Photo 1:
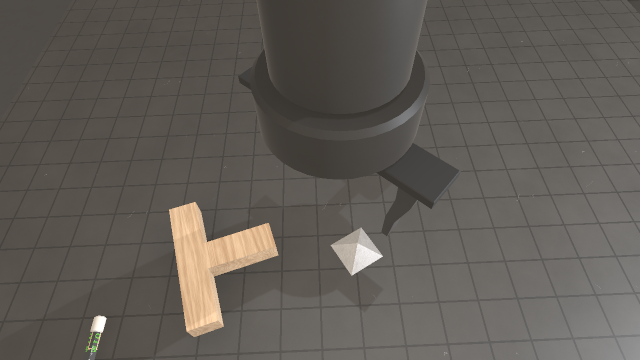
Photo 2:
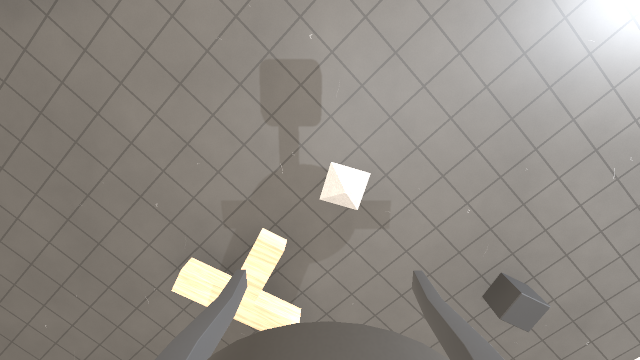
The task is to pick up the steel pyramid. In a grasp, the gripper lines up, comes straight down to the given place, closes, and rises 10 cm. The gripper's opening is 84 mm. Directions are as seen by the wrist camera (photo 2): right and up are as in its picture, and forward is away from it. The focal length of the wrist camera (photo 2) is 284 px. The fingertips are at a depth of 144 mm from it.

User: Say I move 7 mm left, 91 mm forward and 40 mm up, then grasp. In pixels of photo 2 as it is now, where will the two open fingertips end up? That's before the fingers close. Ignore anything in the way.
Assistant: (266, 192) and (368, 192)

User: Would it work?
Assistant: No

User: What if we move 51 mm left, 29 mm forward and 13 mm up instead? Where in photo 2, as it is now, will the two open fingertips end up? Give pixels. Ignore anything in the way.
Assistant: (174, 241) and (311, 242)

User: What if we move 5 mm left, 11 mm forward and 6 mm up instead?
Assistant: (241, 260) and (396, 261)

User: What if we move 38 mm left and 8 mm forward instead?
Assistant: (180, 273) and (336, 274)

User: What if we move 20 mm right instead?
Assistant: (284, 278) and (451, 279)

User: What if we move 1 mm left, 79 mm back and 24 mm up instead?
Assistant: (155, 291) and (525, 295)

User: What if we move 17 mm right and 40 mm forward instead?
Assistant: (288, 256) and (418, 257)

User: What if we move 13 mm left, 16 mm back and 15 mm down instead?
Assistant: (208, 323) and (394, 326)

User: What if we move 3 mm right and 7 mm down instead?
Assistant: (251, 291) and (417, 293)
